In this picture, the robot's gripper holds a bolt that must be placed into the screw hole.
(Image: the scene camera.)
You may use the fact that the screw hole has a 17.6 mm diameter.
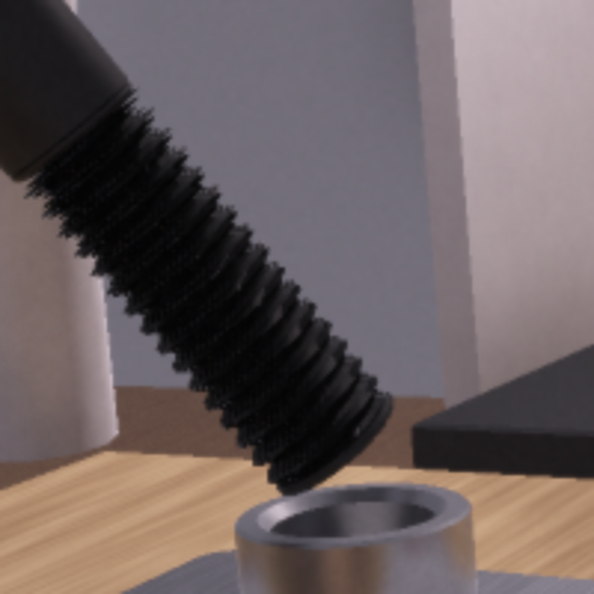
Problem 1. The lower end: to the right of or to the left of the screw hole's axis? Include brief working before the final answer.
Lower end at (338, 448), screw hole at (352, 511)
Gap along the axis ≈ 6.9 mm
Pushed straight in, it lands at (344, 512)
Its miss has a component of 8.5 px to the left
Scale that way ≈ 9.49 px/mm
Offset = 8.5 / 9.49 = 0.9 mm
Answer: left
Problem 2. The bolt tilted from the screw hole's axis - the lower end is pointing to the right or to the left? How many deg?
34° right
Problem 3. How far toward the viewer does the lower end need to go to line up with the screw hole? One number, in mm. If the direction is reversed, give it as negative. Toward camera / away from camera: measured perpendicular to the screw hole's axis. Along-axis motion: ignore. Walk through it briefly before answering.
Lower end at (338, 448), screw hole at (352, 511)
Gap along the axis ≈ 6.9 mm
Pushed straight in, it lands at (344, 512)
Its miss has a component of 0.2 px toward the viewer
Scale that way ≈ 2.38 px/mm
Offset = 0.2 / 2.38 = 0.1 mm
Answer: -0.1
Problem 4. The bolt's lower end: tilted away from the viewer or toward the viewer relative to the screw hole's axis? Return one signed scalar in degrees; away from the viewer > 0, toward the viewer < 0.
5
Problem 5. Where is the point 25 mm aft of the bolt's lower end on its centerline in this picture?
(185, 267)
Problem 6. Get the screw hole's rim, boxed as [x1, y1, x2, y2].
[269, 490, 434, 534]
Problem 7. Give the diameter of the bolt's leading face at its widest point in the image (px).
138
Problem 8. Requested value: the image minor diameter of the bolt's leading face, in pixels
35
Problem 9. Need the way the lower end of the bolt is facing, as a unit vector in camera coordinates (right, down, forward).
[0.61, 0.75, 0.24]
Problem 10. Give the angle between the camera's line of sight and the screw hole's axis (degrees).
76
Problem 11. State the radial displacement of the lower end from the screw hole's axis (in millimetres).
0.9
